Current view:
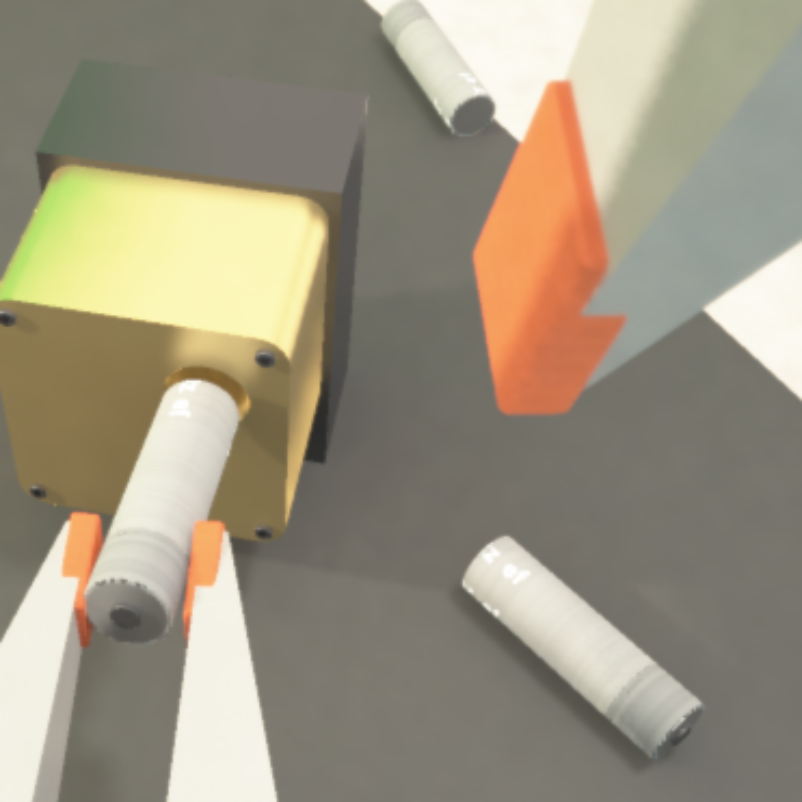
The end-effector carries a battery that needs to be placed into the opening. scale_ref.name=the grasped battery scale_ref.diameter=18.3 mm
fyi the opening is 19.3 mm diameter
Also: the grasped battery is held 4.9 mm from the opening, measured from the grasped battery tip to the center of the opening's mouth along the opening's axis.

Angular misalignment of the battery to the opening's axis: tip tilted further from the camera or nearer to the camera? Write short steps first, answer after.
If it were straight, the battery would be seen about 51° from end-on
It's seen about 40° from end-on
Its tail end leans 51 - 40 = 11° nearer to the camera, so its tip points further from the camera
Answer: further
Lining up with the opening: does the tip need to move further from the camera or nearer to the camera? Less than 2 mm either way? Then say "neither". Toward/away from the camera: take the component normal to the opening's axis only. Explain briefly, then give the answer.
Tip at [200, 411], opening at [206, 397]
Gap along the axis ≈ 4.9 mm
Pushed straight in, it lands at [205, 395]
Its miss has a component of 0.9 px nearer to the camera
Scale that way ≈ 2.74 px/mm
Offset = 0.9 / 2.74 = 0.3 mm
Answer: neither
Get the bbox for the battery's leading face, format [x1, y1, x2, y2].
[162, 379, 238, 442]
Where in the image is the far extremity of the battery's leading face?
[191, 439]
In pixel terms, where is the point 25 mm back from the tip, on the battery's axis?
[174, 481]
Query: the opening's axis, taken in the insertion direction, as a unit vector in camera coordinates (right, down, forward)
[0.24, -0.73, 0.64]
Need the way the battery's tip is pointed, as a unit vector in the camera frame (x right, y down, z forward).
[0.22, -0.59, 0.77]
